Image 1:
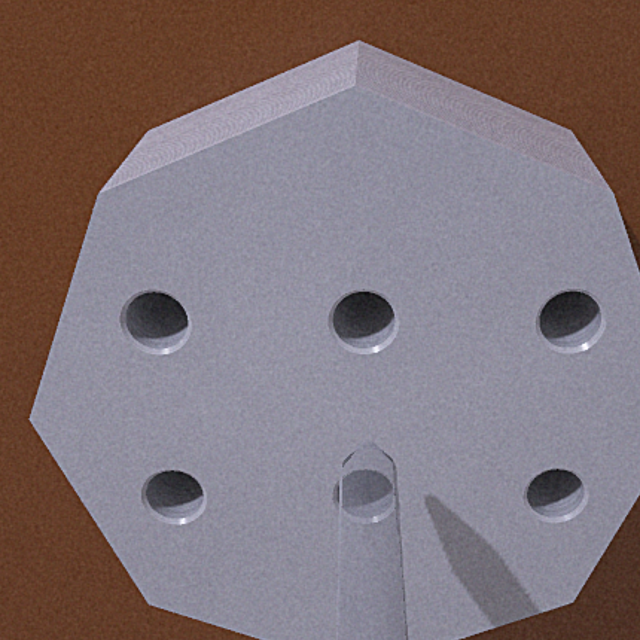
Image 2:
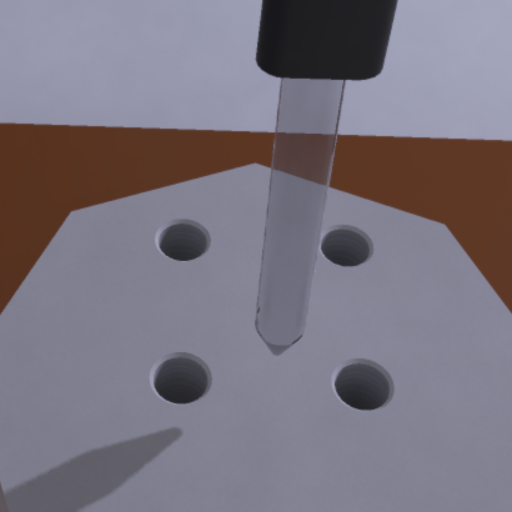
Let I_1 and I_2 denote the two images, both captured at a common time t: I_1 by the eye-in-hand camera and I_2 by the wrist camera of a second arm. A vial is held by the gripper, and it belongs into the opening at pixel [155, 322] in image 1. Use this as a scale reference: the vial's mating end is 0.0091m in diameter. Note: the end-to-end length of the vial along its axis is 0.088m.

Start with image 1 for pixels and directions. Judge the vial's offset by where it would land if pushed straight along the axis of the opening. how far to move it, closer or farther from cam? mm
closer, 8.8 mm

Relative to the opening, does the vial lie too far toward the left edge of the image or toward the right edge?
It lies too far toward the right edge.
